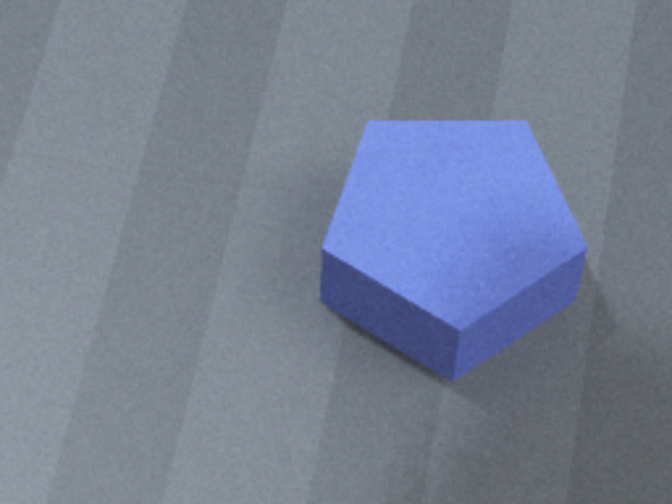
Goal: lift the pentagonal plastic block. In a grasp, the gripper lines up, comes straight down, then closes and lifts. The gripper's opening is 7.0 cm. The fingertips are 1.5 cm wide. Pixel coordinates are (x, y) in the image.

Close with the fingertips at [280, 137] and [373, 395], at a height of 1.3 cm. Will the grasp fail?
Yes.
